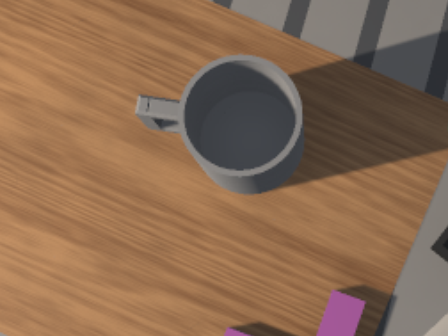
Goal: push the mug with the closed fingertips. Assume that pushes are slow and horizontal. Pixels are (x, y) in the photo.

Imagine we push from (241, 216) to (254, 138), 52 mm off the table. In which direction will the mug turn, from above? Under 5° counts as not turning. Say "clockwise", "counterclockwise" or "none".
counterclockwise
